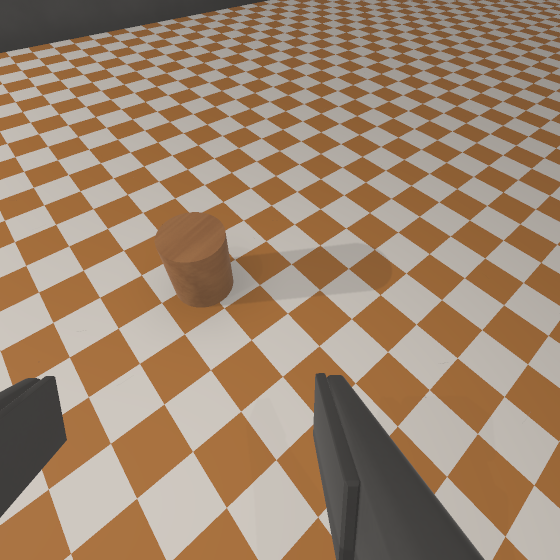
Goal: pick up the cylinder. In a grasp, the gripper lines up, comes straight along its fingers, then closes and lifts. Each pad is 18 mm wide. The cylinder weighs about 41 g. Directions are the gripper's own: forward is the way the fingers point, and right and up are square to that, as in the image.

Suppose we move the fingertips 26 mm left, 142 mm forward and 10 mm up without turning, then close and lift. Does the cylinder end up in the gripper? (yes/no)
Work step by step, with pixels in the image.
Open fingertips: [157, 261] and [247, 261]
Their height above the table: 23 mm
Way in: clear.
The fingers overlap it by 34 mm from their tips.
Width at the pads: 41 mm
Once gripped, the pads press on it head-on.
Weight: about 41 g
Center of mass: [198, 261]
The pads can hold that.
Answer: yes
